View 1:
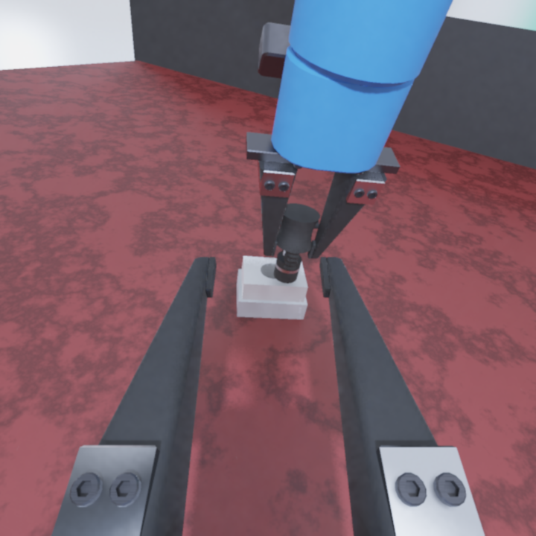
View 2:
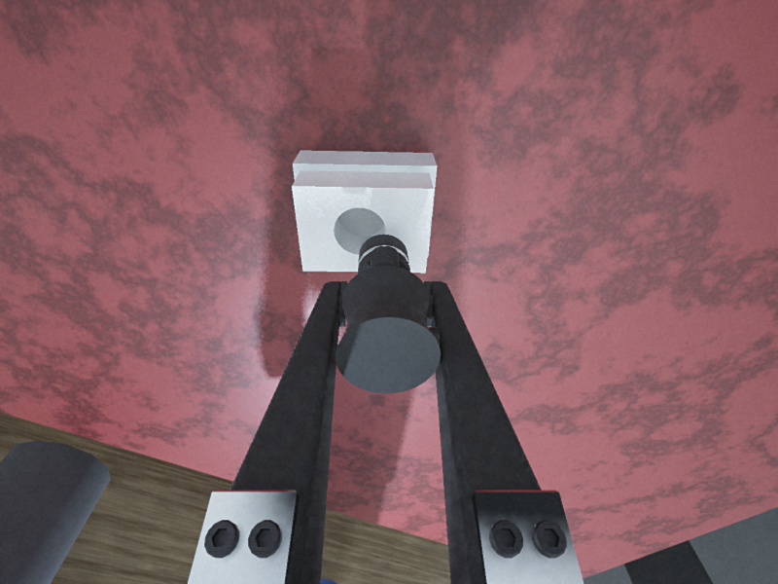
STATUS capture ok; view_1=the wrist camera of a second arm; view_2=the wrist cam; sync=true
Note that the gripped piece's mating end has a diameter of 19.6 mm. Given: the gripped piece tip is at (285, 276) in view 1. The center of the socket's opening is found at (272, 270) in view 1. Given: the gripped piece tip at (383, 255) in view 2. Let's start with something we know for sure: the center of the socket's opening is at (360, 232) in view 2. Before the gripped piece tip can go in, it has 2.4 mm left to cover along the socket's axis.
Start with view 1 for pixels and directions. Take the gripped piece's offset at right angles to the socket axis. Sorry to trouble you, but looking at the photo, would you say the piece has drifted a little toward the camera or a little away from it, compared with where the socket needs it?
toward
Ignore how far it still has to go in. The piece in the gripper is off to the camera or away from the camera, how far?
To the camera, 6.7 mm.
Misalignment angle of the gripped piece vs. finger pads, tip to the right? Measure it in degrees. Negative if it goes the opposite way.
-2
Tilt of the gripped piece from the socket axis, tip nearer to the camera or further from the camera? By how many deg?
nearer, 2°
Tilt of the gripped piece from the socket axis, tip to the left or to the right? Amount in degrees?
left, 1°
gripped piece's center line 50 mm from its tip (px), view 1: (298, 222)
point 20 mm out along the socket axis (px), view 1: (276, 251)
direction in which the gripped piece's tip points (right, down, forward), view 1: [-0.16, 0.80, 0.58]
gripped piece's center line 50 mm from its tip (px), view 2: (387, 338)
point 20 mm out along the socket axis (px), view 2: (356, 258)
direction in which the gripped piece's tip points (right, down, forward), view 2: [-0.03, -0.57, 0.82]
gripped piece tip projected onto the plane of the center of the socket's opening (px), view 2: (383, 252)
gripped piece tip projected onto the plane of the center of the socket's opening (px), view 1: (284, 278)
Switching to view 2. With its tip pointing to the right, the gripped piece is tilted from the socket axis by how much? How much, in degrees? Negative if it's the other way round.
-1
